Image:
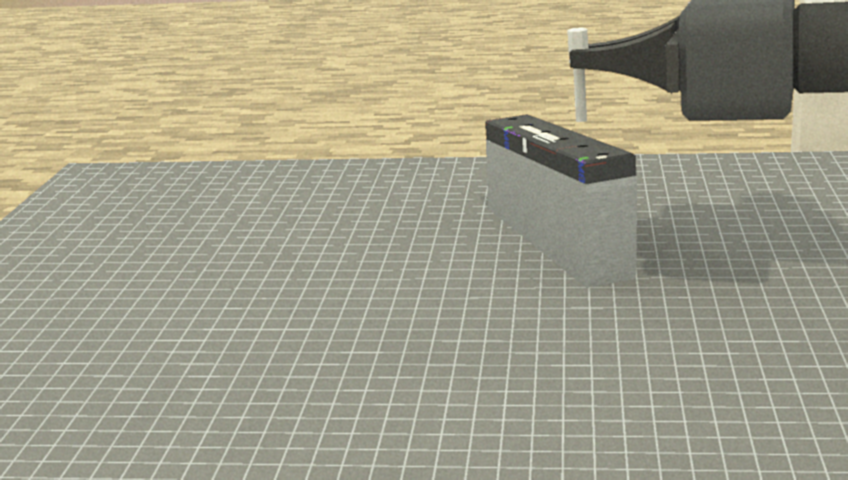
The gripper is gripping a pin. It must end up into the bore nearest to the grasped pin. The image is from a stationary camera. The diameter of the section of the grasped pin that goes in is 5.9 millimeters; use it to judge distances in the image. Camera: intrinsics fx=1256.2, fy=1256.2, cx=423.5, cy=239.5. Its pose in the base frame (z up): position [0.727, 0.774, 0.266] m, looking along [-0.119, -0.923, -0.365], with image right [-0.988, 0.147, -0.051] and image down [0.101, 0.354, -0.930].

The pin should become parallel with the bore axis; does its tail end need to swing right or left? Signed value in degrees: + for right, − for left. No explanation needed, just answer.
0
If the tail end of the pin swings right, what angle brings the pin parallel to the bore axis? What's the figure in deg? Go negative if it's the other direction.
0
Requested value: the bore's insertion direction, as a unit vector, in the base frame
[-0.02, 0.09, -1.00]
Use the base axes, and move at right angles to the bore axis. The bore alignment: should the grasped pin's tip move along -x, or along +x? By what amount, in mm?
0 mm
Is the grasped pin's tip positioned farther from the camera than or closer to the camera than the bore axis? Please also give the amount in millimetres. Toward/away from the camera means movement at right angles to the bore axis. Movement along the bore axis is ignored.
Can't tell exactly from this view: somewhere between 5 mm closer and 6 mm farther. I'd look again from closer, or from another side.
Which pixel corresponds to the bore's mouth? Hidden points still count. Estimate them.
[582, 146]
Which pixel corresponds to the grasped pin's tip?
[581, 121]
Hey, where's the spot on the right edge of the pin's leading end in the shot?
[587, 120]
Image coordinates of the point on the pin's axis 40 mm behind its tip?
[578, 44]
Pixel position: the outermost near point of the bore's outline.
[582, 147]
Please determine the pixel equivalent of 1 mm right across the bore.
1.9
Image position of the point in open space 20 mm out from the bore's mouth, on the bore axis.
[580, 108]
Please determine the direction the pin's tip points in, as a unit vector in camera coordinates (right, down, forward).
[0.08, 0.96, 0.28]
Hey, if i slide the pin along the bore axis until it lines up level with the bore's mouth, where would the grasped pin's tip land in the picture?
[582, 146]
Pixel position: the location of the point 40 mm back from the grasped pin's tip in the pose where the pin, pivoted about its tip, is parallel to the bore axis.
[577, 44]
